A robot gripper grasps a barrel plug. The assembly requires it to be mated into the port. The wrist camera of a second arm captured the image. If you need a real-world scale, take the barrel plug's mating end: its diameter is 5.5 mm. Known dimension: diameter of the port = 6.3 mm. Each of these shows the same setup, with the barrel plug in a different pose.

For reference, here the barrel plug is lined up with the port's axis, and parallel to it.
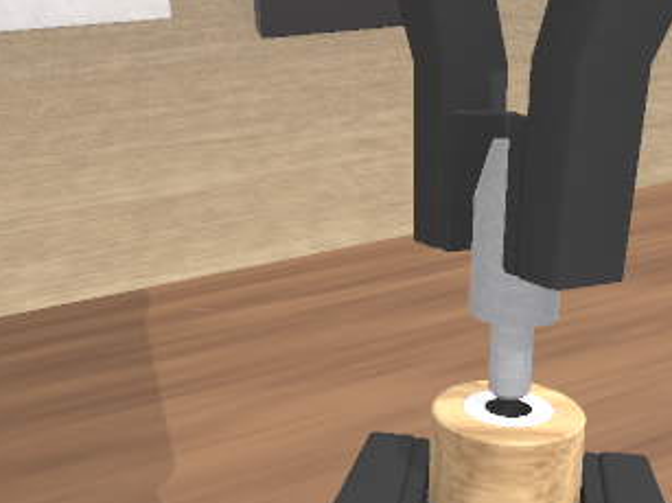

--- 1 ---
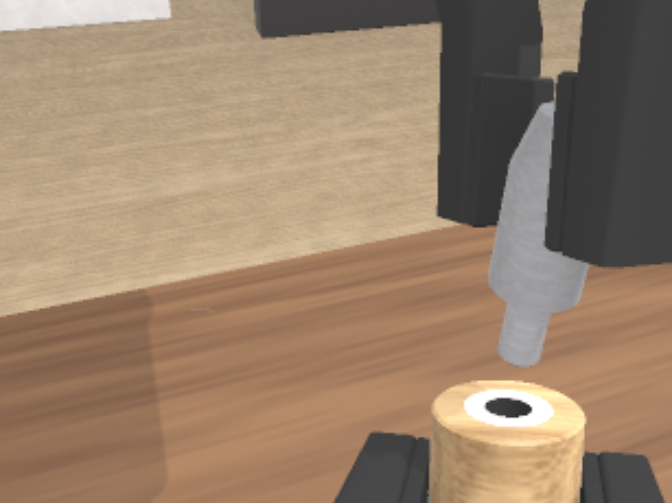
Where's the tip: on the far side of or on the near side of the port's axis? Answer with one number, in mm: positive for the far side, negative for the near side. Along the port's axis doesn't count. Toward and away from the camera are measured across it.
-1
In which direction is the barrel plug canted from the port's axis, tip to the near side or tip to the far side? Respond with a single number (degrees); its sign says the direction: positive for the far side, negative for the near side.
17
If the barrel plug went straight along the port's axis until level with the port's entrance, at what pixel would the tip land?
(514, 412)
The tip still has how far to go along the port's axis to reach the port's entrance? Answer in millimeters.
7 mm

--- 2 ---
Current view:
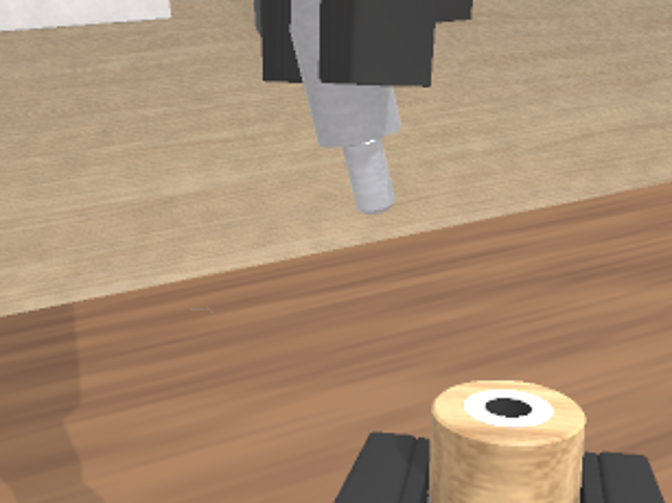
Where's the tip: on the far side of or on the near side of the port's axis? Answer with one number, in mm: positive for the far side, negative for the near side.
10
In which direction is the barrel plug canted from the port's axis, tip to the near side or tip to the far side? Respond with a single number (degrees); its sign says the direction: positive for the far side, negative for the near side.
11
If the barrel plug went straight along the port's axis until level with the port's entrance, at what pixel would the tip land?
(372, 373)
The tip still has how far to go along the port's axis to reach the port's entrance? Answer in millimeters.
24 mm

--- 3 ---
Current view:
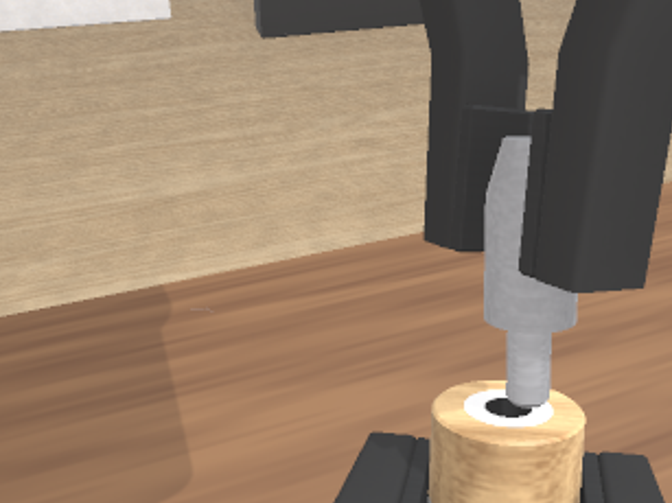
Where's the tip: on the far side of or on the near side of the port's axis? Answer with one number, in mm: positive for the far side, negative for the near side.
-3
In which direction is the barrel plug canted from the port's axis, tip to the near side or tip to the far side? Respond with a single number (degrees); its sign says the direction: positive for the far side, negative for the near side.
1
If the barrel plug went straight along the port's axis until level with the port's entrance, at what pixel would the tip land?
(526, 420)
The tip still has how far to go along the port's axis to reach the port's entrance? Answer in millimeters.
2 mm

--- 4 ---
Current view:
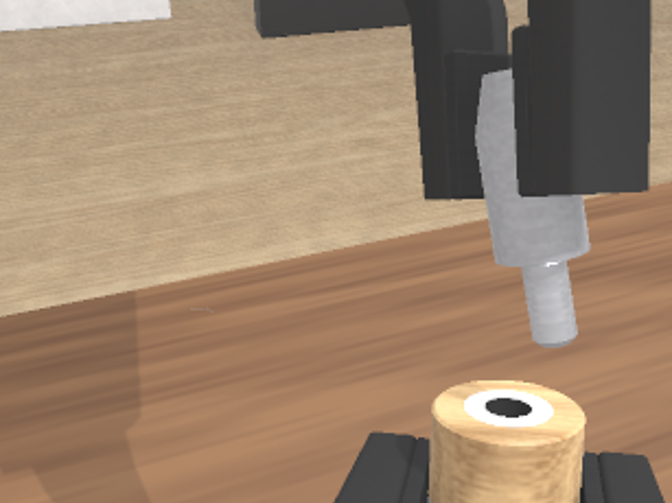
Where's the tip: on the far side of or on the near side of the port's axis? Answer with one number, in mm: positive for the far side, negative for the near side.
-5
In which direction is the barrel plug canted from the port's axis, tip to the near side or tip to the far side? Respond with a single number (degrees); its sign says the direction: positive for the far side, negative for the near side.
-1
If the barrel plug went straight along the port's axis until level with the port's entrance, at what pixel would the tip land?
(550, 428)
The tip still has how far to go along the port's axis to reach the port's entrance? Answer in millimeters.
11 mm

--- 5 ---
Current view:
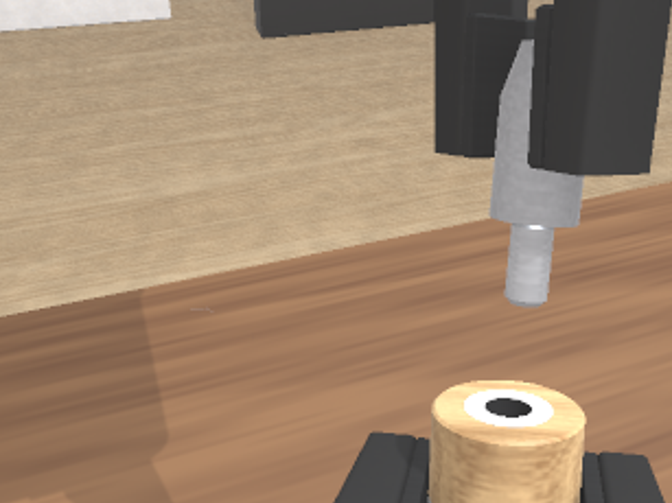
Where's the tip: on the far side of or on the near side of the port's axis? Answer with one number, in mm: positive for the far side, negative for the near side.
1
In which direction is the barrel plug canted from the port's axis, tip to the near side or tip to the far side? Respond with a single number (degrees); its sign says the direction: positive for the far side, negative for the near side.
-2
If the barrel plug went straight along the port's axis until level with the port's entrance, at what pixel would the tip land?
(519, 406)
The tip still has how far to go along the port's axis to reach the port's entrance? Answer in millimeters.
14 mm

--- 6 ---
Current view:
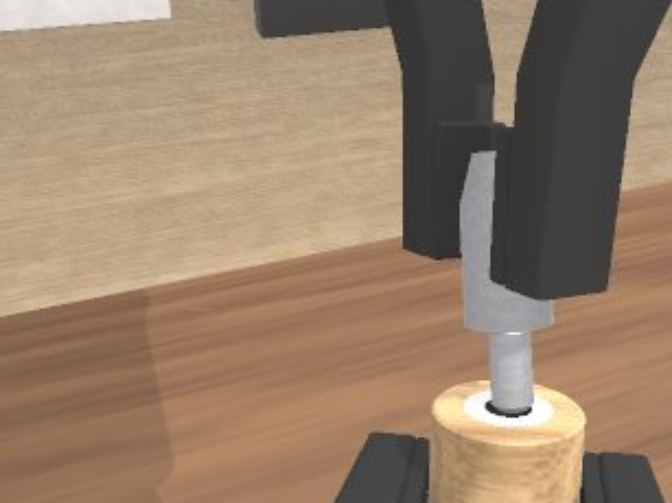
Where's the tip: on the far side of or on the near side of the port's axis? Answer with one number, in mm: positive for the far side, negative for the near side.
-1
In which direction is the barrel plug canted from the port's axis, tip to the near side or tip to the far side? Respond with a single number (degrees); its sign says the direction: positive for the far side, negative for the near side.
-7
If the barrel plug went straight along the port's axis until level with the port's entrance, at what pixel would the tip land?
(512, 412)
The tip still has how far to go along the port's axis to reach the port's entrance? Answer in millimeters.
0 mm
